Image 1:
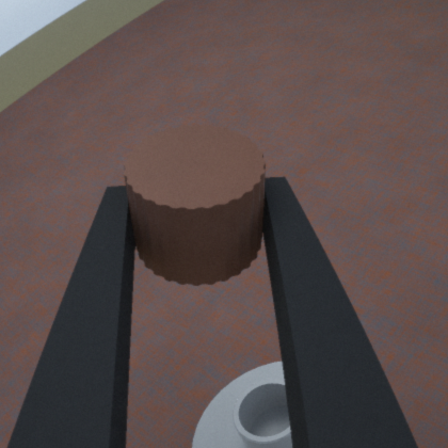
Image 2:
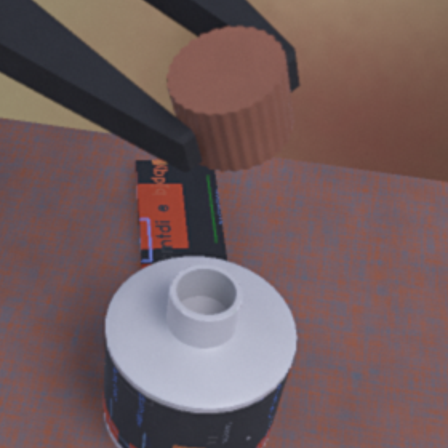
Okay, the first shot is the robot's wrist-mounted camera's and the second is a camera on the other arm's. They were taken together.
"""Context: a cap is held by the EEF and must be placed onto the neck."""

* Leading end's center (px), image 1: (198,238)
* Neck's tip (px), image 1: (268,409)
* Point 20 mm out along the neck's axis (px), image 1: (254,379)
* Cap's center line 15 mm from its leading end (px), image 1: (196,193)
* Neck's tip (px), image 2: (206,291)
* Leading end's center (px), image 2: (237,128)
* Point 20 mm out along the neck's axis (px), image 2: (212,255)
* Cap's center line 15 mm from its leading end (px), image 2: (229,92)
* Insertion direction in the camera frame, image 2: [0.02, 0.62, 0.79]
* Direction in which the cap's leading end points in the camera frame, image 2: [0.29, 0.50, 0.81]
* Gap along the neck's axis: 80.7 mm
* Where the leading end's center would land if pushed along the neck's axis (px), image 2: (208,299)
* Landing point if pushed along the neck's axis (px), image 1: (272,400)
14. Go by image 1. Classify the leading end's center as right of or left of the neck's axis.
Right
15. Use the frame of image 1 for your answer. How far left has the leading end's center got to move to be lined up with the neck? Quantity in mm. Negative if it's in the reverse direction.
+2.5
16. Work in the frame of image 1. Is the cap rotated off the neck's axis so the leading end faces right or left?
Left
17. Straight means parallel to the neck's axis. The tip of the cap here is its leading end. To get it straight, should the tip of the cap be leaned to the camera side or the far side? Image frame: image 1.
Lean it 8° to the camera side.
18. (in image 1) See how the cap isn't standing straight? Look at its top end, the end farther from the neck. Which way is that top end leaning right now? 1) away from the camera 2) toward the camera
2
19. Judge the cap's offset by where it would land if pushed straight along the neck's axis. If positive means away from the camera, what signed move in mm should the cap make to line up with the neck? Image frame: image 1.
-2.6 mm
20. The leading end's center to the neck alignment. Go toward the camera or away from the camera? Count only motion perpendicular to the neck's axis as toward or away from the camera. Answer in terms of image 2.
Away
